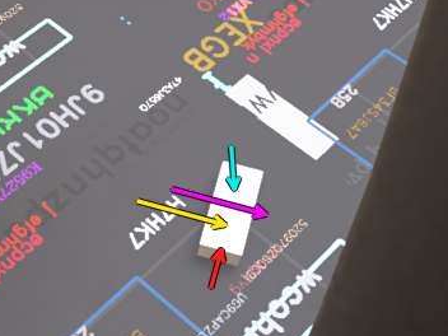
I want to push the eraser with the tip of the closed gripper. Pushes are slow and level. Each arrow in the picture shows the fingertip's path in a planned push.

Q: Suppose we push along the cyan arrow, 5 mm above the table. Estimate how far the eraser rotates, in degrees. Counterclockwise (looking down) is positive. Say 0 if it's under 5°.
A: 0
